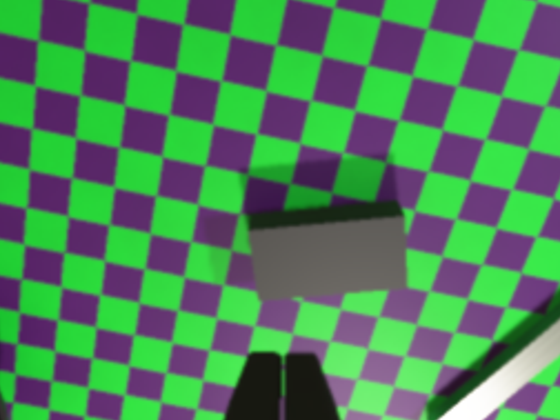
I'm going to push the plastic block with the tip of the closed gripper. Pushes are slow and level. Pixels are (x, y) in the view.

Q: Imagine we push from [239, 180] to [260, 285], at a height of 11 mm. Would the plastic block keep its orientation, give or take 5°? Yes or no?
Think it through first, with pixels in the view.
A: In the view, it goes mostly down.
The center of mass is at [327, 250].
The push's line passes left of the center of mass.
Pushing down, left of the center of mass, turns it counterclockwise.
Answer: No
